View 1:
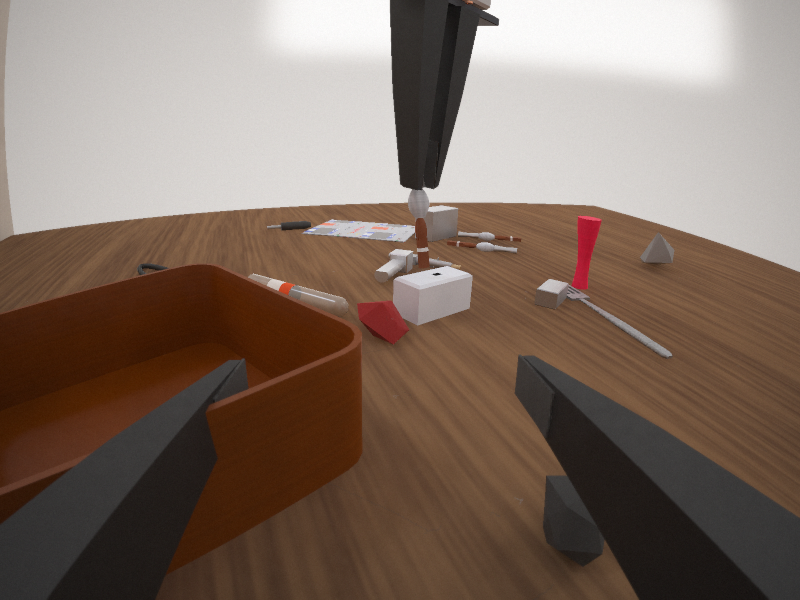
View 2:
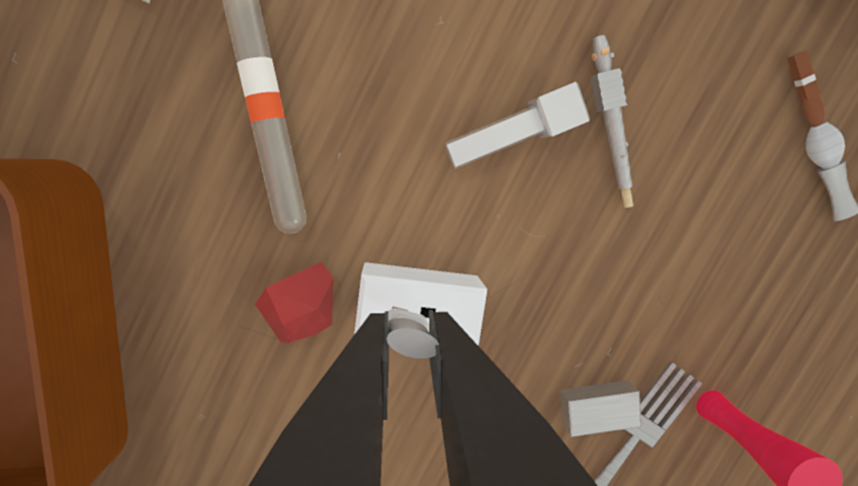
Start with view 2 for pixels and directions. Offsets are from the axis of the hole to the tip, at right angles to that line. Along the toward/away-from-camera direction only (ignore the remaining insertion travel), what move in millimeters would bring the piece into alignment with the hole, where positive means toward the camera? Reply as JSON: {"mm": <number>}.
{"mm": -3.5}
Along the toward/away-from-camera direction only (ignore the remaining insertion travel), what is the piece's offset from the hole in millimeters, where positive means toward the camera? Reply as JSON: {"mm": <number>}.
{"mm": 3.5}
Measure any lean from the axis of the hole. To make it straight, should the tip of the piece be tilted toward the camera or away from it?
The tip should be tilted 11° toward the camera.
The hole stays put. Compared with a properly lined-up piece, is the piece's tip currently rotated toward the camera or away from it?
The tip is rotated 11° away from the camera.
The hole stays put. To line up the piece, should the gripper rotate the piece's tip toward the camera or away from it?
Rotate the tip 11° toward the camera.
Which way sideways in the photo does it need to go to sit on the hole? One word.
right
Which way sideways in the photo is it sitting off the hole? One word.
left
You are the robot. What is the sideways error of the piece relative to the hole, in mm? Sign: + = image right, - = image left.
-11.0 mm
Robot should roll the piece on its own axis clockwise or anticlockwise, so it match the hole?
anticlockwise
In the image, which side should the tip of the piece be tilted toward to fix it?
Right
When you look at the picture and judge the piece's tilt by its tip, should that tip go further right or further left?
The tip should go further right.
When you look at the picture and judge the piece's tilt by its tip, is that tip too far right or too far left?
The tip is too far left.
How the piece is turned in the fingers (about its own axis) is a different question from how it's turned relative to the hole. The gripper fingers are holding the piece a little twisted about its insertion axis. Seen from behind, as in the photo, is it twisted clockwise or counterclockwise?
Clockwise
